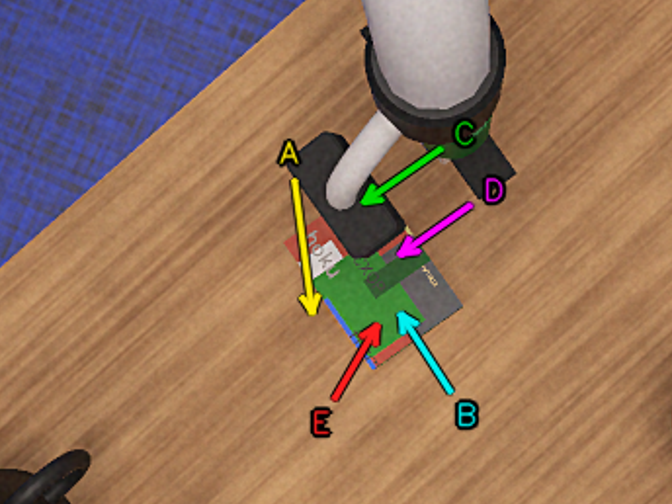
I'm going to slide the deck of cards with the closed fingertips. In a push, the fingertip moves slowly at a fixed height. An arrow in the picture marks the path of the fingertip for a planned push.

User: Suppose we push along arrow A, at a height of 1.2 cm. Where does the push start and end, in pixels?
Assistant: From (294, 180) to (312, 312)

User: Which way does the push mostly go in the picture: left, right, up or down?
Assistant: down

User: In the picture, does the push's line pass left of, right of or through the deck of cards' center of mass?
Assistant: Left of it

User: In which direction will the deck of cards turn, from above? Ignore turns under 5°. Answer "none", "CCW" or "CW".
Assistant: CCW
